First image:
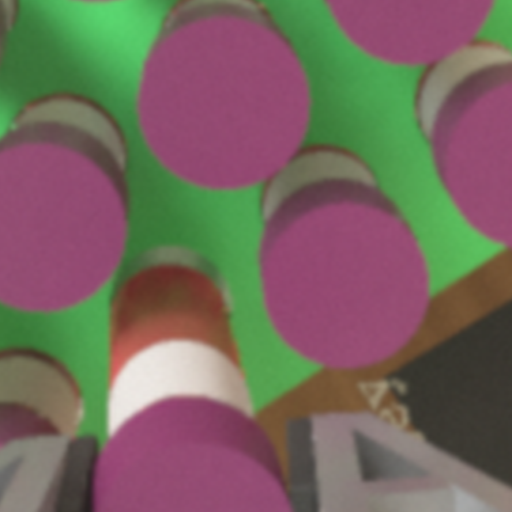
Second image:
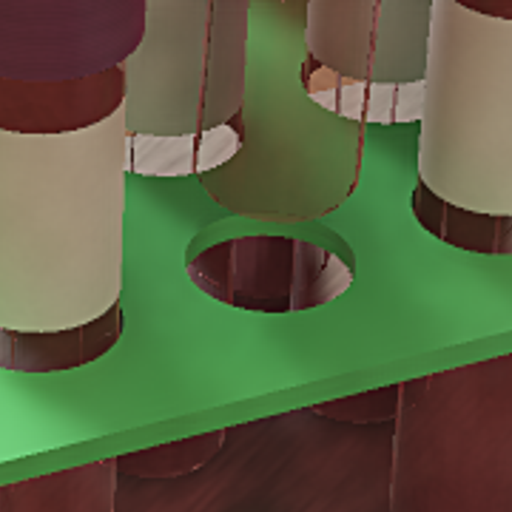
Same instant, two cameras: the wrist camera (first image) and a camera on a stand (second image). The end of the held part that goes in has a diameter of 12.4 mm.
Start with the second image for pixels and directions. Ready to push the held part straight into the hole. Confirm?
Not yet. Swing the held part's tail end 2.2 degrees left, pivoting on its tip. Then guide it straight in.
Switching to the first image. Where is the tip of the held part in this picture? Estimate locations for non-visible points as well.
[169, 320]
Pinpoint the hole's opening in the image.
[170, 306]
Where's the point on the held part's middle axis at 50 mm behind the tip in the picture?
[186, 466]
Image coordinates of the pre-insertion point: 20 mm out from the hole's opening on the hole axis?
[168, 354]
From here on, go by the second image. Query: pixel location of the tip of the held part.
[275, 179]
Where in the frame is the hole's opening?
[270, 261]
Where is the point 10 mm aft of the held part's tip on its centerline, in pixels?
[287, 63]
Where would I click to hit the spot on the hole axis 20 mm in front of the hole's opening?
[283, 30]
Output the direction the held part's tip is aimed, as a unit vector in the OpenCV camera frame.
[-0.07, 0.70, 0.71]
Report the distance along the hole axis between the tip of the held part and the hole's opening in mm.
7.2 mm
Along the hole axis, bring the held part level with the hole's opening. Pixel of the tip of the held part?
[270, 259]
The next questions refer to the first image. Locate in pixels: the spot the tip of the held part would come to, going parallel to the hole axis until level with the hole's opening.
[170, 304]
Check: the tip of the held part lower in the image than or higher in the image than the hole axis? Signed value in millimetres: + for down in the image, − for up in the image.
-0.3
